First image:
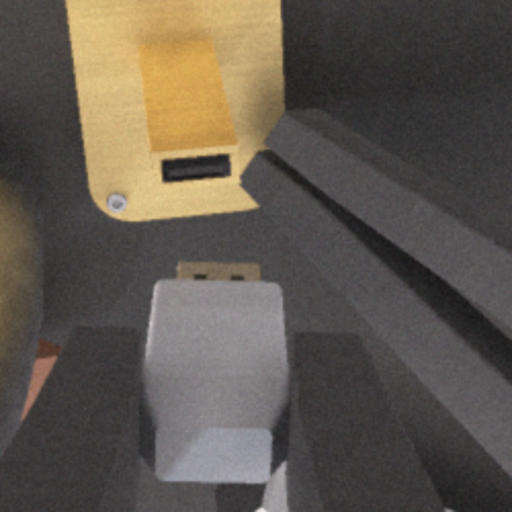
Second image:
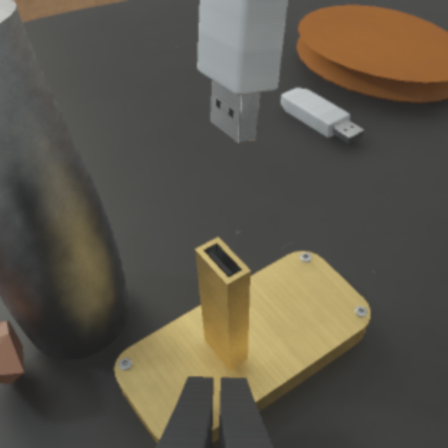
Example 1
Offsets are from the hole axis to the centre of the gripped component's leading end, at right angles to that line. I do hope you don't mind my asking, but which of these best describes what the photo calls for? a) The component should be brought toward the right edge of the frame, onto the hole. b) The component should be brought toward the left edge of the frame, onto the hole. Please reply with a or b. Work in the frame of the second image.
b

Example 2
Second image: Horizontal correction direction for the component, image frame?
left

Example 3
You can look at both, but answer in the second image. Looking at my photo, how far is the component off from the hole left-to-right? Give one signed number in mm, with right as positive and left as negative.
+3.1 mm

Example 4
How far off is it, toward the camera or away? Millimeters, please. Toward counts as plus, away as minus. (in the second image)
-2.1 mm

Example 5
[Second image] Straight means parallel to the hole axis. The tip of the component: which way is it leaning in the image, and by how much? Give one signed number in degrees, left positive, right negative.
4°

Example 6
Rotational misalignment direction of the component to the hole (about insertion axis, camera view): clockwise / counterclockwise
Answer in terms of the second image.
clockwise

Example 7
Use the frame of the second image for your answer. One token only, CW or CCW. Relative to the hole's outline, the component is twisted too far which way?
CW

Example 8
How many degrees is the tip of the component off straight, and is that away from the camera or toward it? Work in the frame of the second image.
10°, toward the camera
